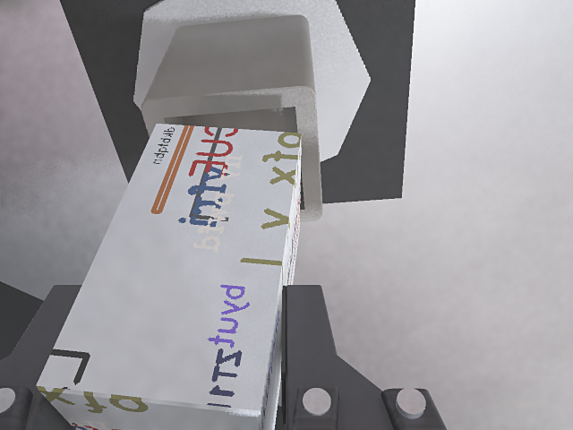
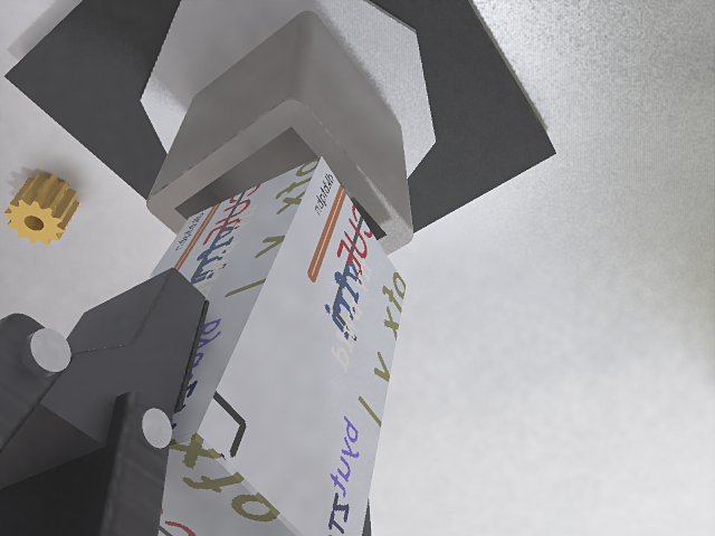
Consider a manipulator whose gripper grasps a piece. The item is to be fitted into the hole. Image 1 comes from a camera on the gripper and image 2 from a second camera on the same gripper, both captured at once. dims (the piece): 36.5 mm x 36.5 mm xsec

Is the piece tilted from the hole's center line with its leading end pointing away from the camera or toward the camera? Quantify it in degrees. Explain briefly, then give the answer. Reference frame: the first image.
Leading end at [234, 179]
50 mm back along its center line: [191, 345]
If it were straight, that would be at [214, 329]
The difference has a component of 21.8 px away from the camera
At about 2.91 px/mm, that's 21.8 / 2.91 = 7.5 mm
Its rear end leans asin(7.5 / 50) = 9° that way, so its leading end points toward the camera
Final answer: toward, 9°
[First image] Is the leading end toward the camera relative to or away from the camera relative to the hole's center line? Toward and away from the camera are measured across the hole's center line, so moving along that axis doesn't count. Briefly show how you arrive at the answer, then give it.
The first image: leading end at [234, 179], hole at [239, 166]
The second image: leading end at [298, 250], hole at [282, 221]
Let g be the gap along the axis, d the offset away from the first image's camera, and s the offset to the right in the first image
s ≈ -0.8 mm
In the first image it looks 3.7 mm out along the axis: 0.58 g + 0.81 d = 3.7
In the second image it looks 4.6 mm across the axis (right is positive): -0.84 d + 0.54 s = 4.6
Solving: g = 14.7 mm, d = -6.0 mm
Final answer: toward
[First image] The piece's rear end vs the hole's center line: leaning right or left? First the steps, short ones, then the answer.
Leading end at [234, 179]
50 mm back along its center line: [191, 345]
If it were straight, that would be at [214, 329]
The difference has a component of 22.0 px left
At about 4.93 px/mm, that's 22.0 / 4.93 = 4.5 mm
Its rear end leans asin(4.5 / 50) = 5° that way, so its leading end points right
Final answer: left
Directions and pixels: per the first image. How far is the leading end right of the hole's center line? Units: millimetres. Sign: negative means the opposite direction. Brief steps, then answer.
Leading end at [234, 179], hole at [239, 166]
Gap along the axis ≈ 14.8 mm
Pushed straight in, it lands at [238, 150]
Its miss has a component of 2.8 px left
Scale that way ≈ 3.33 px/mm
Offset = 2.8 / 3.33 = 0.8 mm
Final answer: -0.8
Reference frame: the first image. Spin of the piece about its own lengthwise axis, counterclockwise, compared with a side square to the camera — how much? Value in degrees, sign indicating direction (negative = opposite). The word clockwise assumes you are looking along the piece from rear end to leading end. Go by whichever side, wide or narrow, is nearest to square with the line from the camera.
+15
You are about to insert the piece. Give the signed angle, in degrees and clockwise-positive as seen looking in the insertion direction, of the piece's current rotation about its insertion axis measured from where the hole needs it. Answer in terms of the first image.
+5°
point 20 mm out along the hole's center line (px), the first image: [234, 208]
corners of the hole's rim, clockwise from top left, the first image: [163, 117], [295, 106], [304, 209], [192, 217]
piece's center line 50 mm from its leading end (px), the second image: [225, 428]
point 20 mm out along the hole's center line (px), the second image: [274, 274]
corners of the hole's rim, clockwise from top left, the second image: [174, 208], [291, 126], [387, 234], [275, 298]
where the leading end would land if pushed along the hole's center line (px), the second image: [303, 212]
